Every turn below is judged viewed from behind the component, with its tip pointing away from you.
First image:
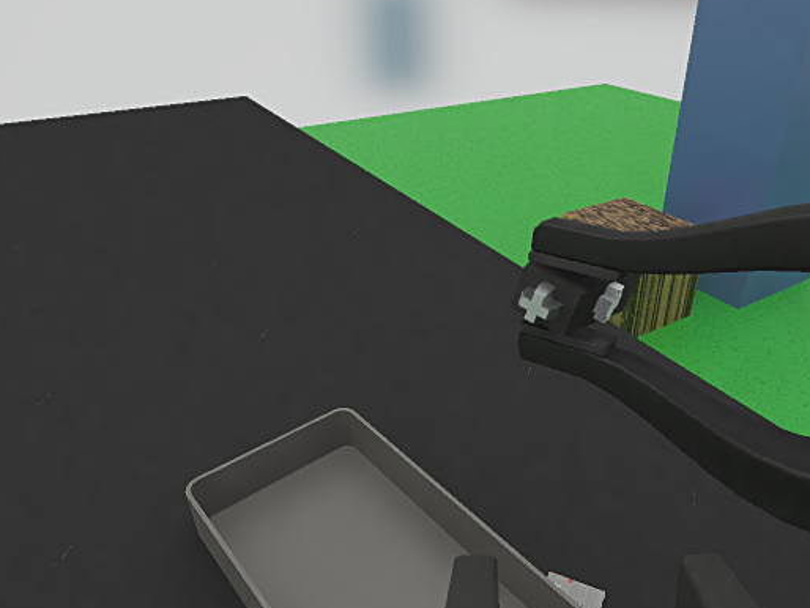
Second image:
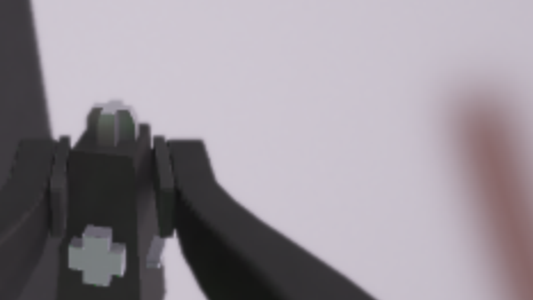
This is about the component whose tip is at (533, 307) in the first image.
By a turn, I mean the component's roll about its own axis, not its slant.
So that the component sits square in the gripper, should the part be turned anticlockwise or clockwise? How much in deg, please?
14° clockwise

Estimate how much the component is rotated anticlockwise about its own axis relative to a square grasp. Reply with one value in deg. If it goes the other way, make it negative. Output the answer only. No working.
14
